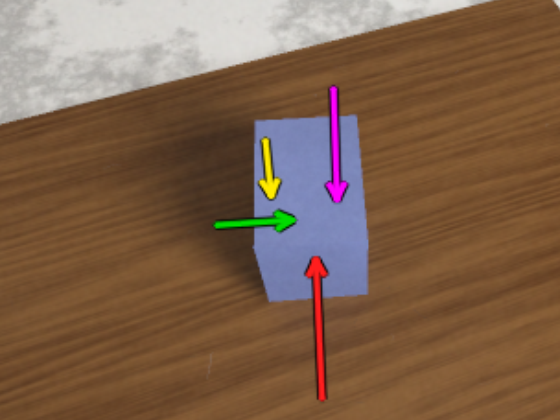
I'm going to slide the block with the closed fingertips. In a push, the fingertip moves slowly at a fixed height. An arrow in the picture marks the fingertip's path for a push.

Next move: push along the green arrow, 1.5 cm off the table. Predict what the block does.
It slides along with almost no turn.
